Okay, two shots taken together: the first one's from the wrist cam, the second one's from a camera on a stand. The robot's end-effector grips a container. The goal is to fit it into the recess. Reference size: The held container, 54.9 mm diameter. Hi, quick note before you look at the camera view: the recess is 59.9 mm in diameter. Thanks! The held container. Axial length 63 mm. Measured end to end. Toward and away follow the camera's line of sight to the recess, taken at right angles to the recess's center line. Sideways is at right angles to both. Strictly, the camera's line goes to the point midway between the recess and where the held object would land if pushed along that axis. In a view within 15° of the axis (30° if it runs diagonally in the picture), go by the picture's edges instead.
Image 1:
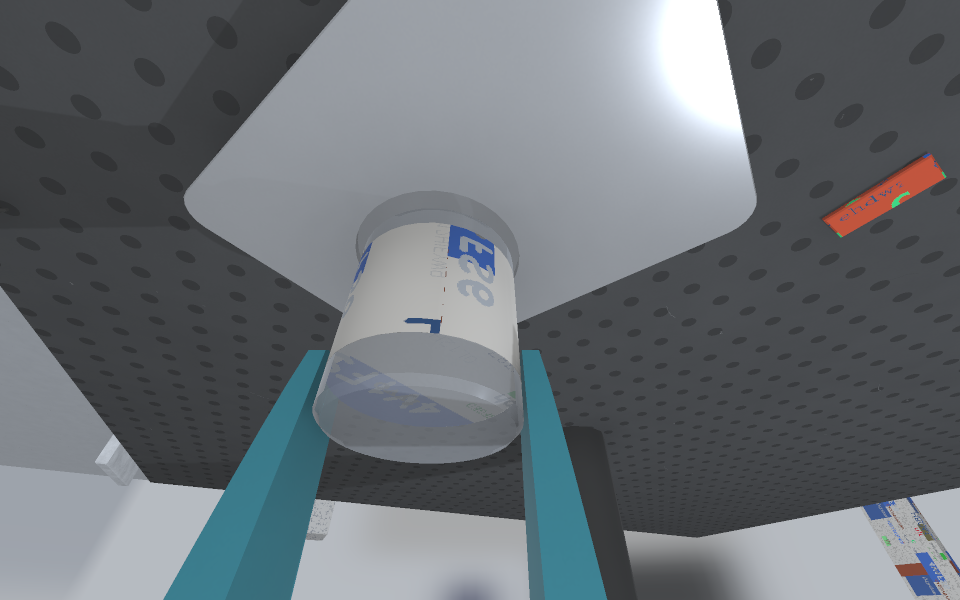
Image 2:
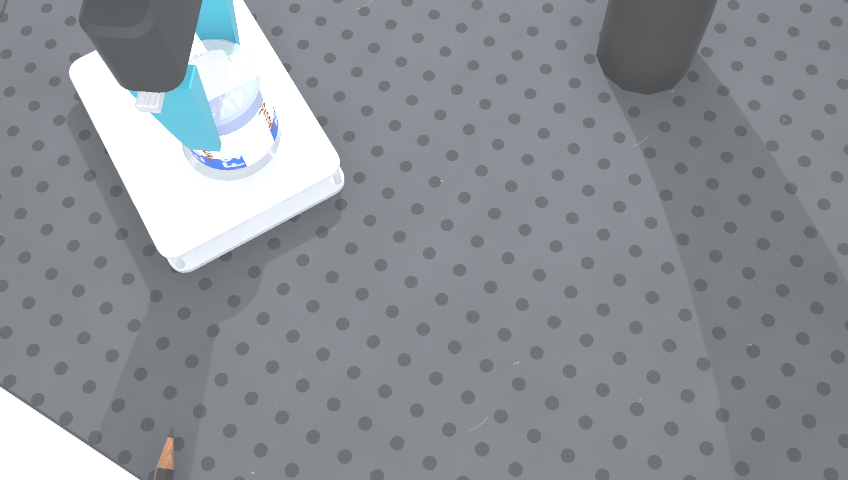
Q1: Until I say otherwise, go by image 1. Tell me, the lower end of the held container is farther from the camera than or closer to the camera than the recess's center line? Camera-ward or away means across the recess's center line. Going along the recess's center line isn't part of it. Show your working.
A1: Image 1: leading end at [439, 266], recess at [438, 261]
Image 2: leading end at [235, 135], recess at [231, 135]
Let g be the gap along the axis, d the offset away from image 1's camera, and s the offset to the right in image 1
s ≈ 0.5 mm
In image 1 it looks 1.9 mm out along the axis: 0.68 g + 0.73 d = 1.9
In image 2 it looks -1.0 mm out along the axis: 0.51 g - 0.59 d + 0.62 s = -1.0
Solving: g = 0.2 mm, d = 2.4 mm
Final answer: farther
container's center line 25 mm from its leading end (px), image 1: [433, 318]
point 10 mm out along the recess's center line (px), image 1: [436, 280]
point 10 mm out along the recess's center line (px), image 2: [227, 127]
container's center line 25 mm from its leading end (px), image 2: [225, 115]
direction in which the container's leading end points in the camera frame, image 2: [0.03, 0.36, 0.93]
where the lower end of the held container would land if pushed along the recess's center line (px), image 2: [235, 135]
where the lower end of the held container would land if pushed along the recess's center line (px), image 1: [439, 266]
